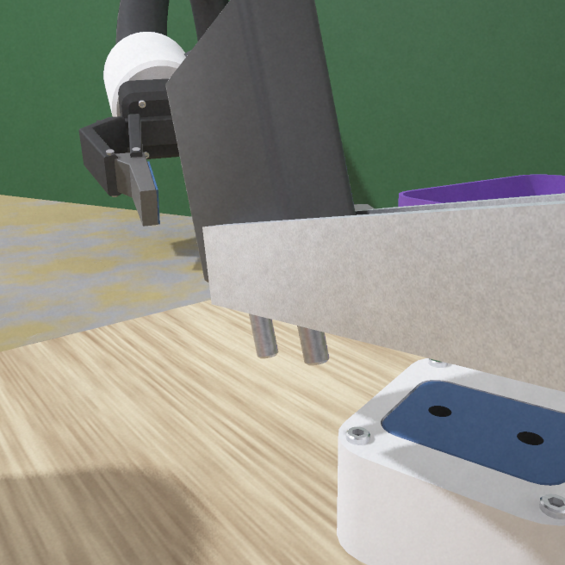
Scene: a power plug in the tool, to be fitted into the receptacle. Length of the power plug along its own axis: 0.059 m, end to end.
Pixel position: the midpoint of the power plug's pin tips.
(290, 359)
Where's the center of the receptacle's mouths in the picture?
(483, 424)
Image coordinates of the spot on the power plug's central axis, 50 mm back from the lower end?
(238, 92)
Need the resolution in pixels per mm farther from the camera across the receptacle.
2.5
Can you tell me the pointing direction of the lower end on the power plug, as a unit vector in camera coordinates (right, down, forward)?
[0.19, 0.98, 0.03]
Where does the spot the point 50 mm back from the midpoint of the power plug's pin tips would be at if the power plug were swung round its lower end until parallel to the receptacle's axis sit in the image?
(287, 73)
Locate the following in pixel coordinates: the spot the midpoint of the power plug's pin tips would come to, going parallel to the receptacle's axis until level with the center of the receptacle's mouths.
(292, 460)
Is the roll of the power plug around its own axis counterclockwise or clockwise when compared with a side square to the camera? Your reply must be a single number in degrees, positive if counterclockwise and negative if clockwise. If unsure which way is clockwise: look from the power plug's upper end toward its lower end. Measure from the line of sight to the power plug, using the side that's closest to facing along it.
27
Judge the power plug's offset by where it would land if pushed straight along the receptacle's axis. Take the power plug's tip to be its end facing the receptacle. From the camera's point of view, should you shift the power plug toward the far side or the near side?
The far side
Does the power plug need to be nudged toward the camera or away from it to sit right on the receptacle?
Away from it
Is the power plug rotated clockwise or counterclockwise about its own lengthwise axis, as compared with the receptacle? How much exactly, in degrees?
clockwise, 25 deg
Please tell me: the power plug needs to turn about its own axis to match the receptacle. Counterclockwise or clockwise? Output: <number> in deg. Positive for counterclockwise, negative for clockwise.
25
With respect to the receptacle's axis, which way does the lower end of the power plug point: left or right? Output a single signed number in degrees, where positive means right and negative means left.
13
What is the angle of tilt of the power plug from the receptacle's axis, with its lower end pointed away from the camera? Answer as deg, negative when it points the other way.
-13
